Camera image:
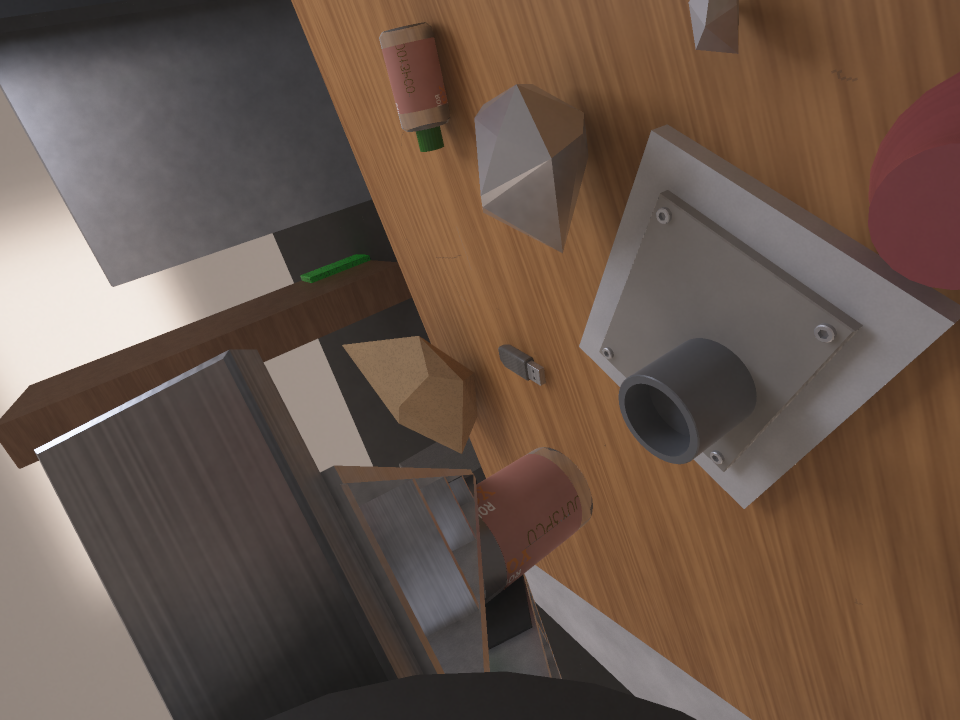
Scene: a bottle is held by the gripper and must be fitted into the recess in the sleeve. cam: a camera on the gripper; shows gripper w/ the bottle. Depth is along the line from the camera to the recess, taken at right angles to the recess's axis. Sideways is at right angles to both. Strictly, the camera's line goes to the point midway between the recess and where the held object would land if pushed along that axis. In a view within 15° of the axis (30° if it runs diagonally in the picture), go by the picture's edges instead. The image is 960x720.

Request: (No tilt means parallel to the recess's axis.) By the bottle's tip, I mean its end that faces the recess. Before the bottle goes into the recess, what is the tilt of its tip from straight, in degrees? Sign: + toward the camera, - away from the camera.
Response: -14°

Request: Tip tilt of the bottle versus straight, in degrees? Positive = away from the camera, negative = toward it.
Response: +14°

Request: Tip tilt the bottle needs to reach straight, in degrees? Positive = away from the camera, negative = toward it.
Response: -14°
